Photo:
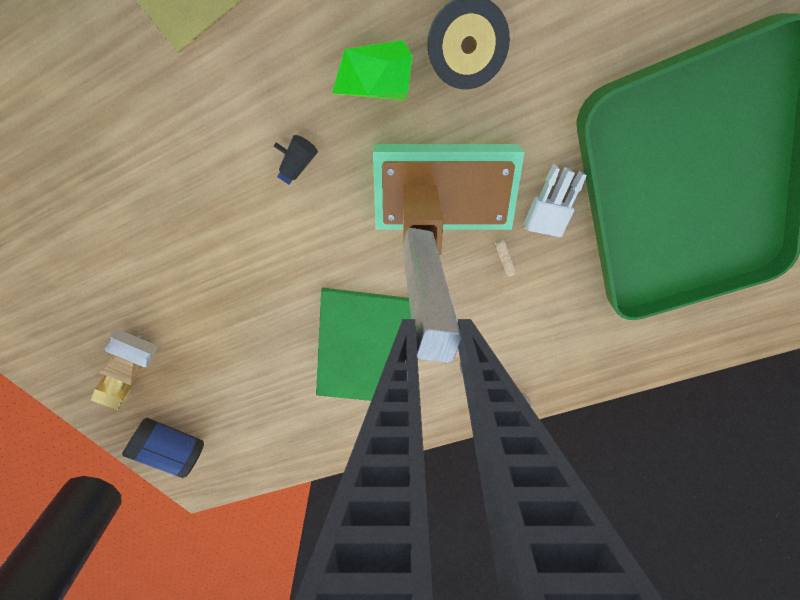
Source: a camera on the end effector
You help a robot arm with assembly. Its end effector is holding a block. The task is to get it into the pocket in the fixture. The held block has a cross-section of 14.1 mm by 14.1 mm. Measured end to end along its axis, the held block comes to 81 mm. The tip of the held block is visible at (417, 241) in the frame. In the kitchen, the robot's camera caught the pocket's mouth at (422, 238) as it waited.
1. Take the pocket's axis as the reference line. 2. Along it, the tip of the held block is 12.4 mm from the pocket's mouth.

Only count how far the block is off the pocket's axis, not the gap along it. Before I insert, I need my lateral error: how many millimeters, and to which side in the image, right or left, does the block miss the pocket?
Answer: 2.9 mm, left
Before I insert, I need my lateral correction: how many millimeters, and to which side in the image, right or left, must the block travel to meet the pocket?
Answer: 2.9 mm, right
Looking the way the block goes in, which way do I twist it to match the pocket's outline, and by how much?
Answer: Counterclockwise, 12.4°
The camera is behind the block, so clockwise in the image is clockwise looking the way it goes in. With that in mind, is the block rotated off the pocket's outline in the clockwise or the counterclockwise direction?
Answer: It's rotated off in the clockwise direction.
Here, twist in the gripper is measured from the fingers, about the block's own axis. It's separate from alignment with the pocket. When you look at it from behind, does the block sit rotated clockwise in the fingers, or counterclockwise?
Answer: clockwise
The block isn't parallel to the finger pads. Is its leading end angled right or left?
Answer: Left
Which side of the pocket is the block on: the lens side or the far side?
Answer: the lens side
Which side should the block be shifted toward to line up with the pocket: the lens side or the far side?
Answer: the far side
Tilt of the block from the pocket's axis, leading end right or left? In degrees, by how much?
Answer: 3.5° left
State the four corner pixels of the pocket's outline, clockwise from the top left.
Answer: (409, 225), (437, 225), (436, 250), (408, 250)
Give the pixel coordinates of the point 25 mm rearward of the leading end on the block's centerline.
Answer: (422, 266)
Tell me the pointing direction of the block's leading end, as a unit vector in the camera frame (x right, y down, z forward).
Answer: [-0.06, -0.57, 0.82]
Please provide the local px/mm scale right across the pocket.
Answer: 1.9
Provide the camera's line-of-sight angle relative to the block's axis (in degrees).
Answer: 28.1
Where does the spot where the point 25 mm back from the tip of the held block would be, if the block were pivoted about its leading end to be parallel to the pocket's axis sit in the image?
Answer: (419, 266)
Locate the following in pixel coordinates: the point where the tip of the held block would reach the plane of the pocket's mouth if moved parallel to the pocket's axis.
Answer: (416, 231)
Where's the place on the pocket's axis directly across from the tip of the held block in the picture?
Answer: (423, 249)
